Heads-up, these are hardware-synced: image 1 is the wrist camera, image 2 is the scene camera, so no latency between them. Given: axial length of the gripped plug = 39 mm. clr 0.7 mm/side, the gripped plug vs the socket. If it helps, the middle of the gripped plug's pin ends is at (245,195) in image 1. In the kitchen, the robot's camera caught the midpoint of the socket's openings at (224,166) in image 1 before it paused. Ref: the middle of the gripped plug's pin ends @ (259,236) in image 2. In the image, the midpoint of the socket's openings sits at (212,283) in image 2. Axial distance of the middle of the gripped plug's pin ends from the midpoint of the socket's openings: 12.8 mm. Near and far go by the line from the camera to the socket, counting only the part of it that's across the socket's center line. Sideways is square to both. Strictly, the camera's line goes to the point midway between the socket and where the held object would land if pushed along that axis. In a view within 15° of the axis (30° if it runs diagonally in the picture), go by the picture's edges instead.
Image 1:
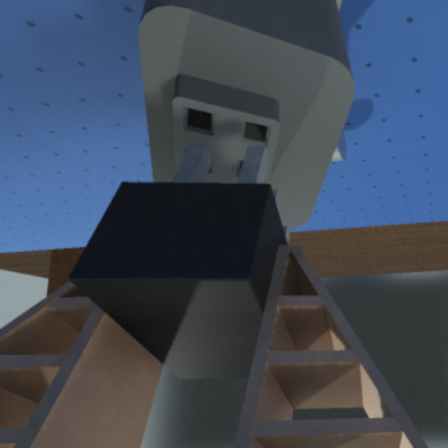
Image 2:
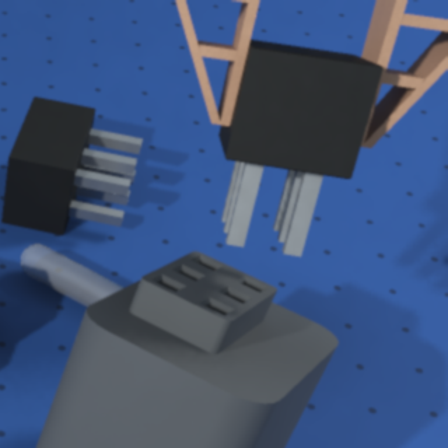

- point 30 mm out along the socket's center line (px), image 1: (221,263)
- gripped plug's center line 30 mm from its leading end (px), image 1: (217,300)
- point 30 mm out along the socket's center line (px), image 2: (267,155)
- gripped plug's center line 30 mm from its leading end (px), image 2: (295,94)
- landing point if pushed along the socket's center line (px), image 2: (236,288)
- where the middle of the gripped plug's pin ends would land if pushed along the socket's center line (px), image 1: (245,158)
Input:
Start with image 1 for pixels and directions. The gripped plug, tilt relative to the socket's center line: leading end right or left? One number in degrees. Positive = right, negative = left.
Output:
10.1
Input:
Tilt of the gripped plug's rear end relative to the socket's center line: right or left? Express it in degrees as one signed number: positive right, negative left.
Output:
-10.1
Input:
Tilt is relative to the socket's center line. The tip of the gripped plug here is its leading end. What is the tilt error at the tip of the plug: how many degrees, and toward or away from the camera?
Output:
2.8° away from the camera
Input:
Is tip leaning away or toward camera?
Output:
away
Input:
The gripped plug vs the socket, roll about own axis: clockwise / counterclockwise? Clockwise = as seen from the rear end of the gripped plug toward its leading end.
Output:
counterclockwise
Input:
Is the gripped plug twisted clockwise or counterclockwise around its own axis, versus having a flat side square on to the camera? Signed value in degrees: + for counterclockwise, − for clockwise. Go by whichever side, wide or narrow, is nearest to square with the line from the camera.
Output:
25.6
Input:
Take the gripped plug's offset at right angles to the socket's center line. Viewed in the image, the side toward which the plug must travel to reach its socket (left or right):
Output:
Left
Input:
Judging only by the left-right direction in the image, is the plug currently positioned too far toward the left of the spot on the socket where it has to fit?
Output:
No
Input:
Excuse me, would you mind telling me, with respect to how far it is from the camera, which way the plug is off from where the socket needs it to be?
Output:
Too near the camera
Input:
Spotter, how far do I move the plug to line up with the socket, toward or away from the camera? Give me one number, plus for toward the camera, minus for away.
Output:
-4 mm
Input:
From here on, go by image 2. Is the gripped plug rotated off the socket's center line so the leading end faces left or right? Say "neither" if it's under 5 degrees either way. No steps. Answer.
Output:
right
